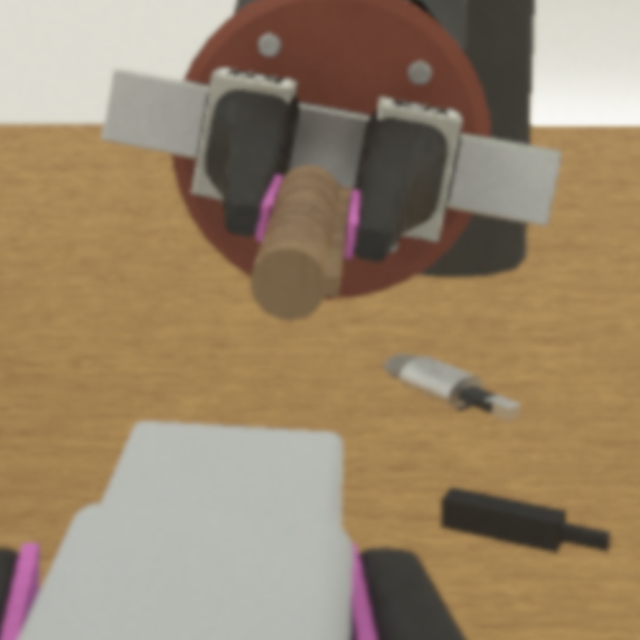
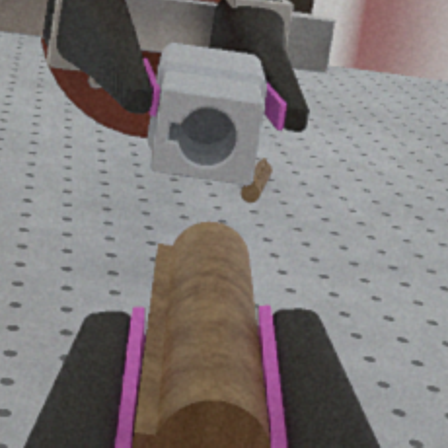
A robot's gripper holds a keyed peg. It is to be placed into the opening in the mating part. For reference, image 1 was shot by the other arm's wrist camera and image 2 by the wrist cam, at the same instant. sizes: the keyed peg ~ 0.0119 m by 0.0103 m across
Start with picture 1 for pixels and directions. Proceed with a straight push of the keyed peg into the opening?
Yes. It's lined up and straight, so slide it straight in.
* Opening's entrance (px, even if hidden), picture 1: (236, 505)
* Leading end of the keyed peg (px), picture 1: (288, 284)
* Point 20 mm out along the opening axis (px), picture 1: (257, 416)
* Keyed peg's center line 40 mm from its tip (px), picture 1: (307, 205)
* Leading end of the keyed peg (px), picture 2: (209, 260)
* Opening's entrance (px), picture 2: (207, 137)
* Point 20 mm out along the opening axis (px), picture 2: (207, 167)
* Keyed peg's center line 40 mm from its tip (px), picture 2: (211, 419)
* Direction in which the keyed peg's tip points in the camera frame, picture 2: [-0.02, -0.09, 1.00]
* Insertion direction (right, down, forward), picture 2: [-0.03, -0.09, 1.00]
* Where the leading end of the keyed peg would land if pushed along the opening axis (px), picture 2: (207, 137)
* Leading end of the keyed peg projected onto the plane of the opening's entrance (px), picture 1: (235, 506)
